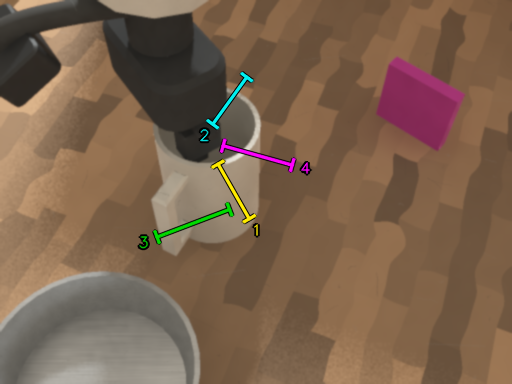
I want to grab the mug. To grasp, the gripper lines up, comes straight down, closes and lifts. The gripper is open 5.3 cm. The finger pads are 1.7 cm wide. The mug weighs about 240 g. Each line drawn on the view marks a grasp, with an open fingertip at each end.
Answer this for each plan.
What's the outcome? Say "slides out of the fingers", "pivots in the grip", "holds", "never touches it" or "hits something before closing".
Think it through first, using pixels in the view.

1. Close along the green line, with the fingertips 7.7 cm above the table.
Open fingertips: (157, 237) and (229, 209)
Way in: clear.
Between the pads: nothing. They close 0.4 cm to the side of it.
Answer: never touches it
